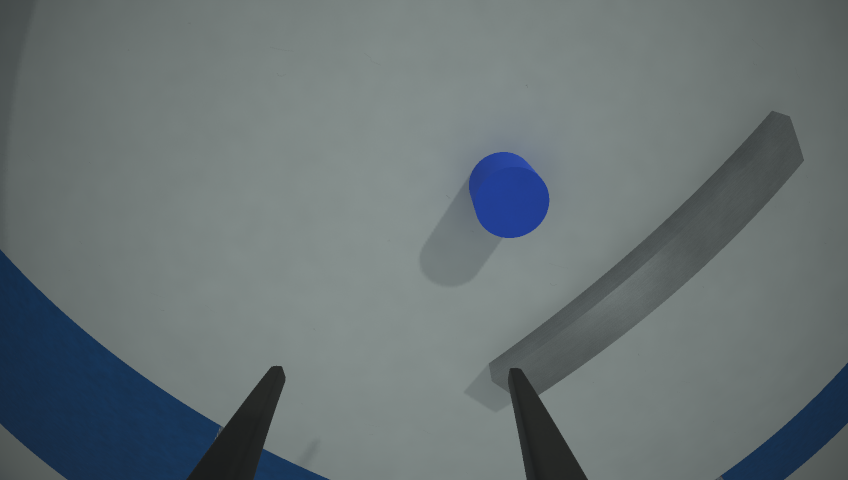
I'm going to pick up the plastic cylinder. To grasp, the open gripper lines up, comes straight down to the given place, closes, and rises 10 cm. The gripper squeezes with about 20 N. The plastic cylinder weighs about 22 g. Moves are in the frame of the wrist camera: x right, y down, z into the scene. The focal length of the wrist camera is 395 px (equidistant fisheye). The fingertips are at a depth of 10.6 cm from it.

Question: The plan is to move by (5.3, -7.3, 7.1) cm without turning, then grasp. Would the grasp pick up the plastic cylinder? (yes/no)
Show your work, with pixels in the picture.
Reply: Open fingertips: (449, 164) and (584, 167)
Their height above the table: 1.6 cm
Way in: clear.
The fingers overlap it by 1.1 cm from their tips.
They only catch its edge, so the first finger pushes it aside.
Answer: no

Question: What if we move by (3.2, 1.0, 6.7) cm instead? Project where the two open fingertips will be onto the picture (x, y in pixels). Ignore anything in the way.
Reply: (403, 348) and (544, 343)

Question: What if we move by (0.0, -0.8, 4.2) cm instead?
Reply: (319, 318) and (486, 318)

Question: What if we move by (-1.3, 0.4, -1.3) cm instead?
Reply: (227, 395) and (469, 406)

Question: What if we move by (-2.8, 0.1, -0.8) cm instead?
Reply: (190, 372) and (407, 388)

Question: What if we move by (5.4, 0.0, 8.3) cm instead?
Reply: (449, 319) and (576, 314)

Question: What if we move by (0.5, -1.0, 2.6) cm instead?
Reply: (320, 321) and (508, 320)

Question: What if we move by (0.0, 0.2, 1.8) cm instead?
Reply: (301, 361) and (497, 362)

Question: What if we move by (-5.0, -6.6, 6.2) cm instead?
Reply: (228, 182) and (362, 176)
